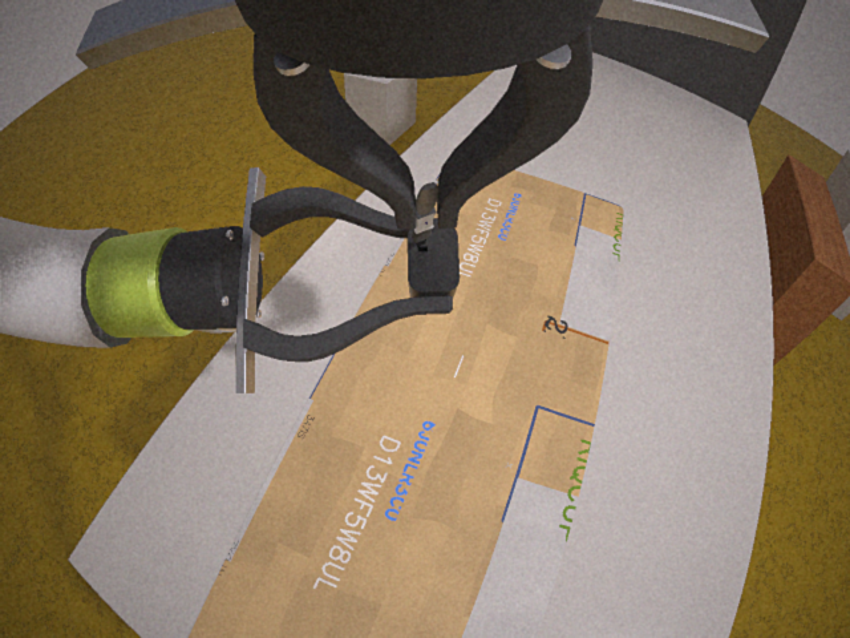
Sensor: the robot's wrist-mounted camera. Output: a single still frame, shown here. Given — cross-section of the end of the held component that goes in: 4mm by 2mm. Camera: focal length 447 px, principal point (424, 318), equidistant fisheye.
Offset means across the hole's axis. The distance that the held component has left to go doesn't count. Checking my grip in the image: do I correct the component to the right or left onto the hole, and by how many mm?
Right, 1 mm

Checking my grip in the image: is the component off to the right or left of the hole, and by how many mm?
Left, 1 mm

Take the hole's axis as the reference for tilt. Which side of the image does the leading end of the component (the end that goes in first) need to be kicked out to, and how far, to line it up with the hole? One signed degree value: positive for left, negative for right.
-3°

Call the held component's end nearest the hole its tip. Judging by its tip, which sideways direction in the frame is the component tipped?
Left

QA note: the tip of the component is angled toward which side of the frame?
Left
